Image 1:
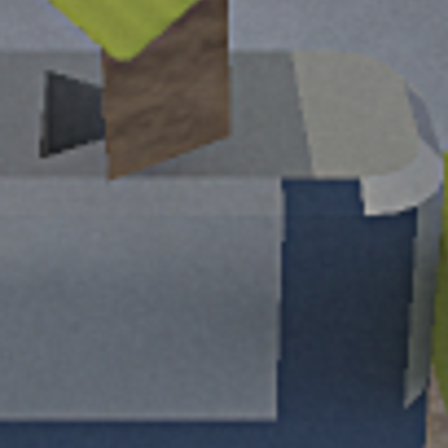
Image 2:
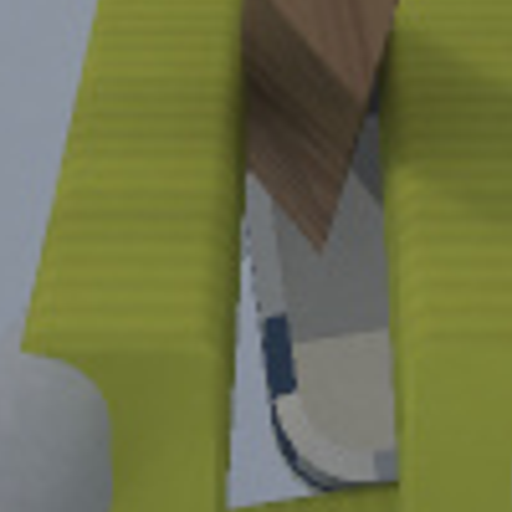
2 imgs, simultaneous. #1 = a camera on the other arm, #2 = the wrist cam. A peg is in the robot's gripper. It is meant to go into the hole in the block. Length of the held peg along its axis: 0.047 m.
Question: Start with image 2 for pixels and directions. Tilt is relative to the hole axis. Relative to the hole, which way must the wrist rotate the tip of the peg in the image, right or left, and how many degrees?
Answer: Right, 2 degrees

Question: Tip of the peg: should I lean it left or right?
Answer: Right.

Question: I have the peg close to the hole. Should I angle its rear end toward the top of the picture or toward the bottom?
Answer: Bottom

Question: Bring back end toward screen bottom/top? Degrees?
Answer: Toward screen bottom, 2°

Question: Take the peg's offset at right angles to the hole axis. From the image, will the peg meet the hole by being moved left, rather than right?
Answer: No

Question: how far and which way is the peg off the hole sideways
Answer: 5.0 mm left

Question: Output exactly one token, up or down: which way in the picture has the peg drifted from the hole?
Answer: down

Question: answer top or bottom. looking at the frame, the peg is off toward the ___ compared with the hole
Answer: bottom

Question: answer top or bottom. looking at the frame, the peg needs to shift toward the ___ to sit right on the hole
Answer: top
